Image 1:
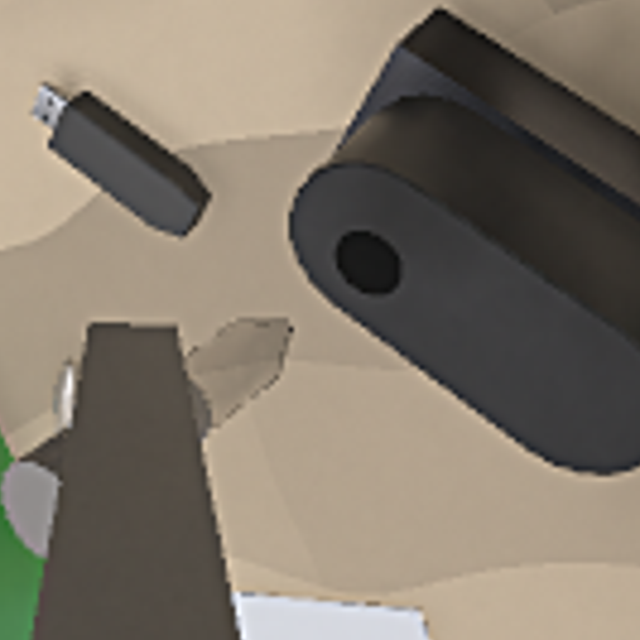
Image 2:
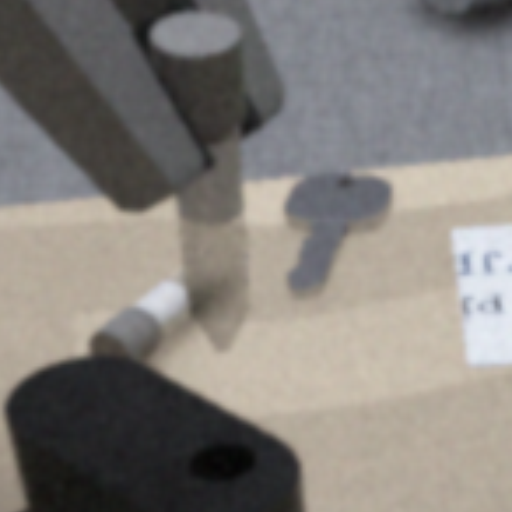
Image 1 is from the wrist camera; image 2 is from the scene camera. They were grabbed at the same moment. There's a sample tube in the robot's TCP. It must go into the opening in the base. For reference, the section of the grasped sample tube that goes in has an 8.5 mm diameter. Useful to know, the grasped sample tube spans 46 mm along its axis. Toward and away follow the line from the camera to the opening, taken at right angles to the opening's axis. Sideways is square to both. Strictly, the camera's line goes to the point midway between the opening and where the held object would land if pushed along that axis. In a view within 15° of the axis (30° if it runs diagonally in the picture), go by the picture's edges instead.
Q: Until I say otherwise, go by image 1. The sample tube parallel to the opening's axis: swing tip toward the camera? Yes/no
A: yes
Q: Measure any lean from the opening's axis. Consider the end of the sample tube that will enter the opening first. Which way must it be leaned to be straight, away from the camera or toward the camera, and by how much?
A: Toward the camera, 2°
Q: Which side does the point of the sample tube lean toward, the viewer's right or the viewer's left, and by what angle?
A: The viewer's right, 7°
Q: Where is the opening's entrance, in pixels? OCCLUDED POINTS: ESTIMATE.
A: [368, 263]
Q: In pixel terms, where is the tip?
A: [285, 327]
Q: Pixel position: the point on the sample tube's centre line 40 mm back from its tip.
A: [76, 484]
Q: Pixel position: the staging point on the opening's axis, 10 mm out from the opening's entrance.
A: [337, 299]
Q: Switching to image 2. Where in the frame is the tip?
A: [223, 347]
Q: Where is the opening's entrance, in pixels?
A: [222, 461]
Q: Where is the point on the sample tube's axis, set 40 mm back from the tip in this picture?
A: [199, 76]
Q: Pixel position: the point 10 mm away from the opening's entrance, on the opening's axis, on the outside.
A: [214, 402]
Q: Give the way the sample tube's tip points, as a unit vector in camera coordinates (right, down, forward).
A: [-0.04, 0.70, 0.71]
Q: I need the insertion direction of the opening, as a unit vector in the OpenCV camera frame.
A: [0.02, 0.78, 0.63]
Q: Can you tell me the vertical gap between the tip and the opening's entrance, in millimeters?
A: 19 mm
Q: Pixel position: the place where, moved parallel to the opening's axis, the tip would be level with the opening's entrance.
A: [239, 466]
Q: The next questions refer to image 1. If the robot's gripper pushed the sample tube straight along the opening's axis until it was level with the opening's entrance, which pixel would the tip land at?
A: [349, 255]
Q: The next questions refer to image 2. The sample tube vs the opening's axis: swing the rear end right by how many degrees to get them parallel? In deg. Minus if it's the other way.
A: -2
